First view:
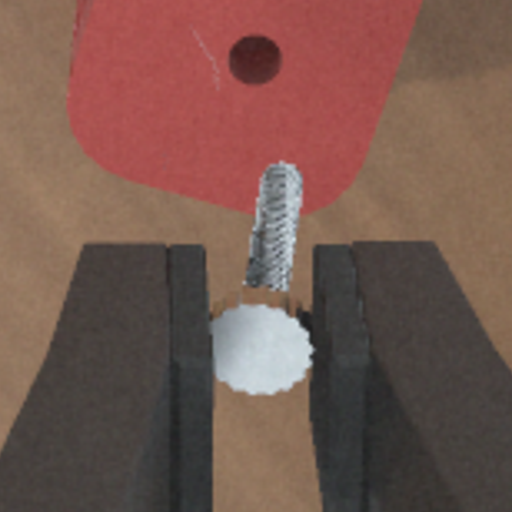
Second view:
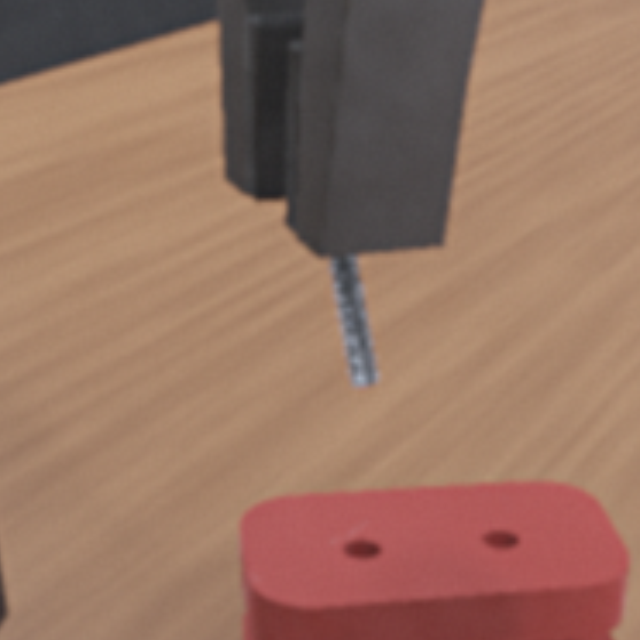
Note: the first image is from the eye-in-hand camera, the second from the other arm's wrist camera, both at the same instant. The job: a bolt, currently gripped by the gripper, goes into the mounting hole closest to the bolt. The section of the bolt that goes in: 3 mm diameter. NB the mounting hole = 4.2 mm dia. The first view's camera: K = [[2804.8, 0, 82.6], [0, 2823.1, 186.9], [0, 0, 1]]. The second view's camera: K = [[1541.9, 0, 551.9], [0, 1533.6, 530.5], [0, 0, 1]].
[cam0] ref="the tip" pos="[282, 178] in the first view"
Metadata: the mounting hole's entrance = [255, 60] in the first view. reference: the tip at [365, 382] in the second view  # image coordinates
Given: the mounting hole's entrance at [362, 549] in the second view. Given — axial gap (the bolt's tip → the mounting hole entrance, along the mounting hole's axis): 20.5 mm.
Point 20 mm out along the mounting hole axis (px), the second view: [364, 380]
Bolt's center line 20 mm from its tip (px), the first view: [257, 347]
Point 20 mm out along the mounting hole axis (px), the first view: [261, 167]
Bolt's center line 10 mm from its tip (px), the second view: [348, 288]
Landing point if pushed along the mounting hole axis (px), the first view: [273, 68]
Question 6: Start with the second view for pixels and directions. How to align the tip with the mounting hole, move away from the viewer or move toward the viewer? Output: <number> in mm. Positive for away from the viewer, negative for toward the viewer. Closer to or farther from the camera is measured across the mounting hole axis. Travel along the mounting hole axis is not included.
+1.6
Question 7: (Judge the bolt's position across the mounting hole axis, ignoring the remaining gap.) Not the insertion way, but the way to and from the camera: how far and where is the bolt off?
1.6 mm too close to the camera
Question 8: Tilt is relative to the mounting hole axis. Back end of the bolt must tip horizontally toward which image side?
Right
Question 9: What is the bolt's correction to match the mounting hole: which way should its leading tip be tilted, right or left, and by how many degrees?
Left, 10 degrees
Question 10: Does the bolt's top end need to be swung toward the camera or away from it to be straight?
The top end needs to be swung toward the camera.
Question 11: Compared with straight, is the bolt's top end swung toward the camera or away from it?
The top end is swung away from the camera.
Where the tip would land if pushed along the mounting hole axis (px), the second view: [362, 556]
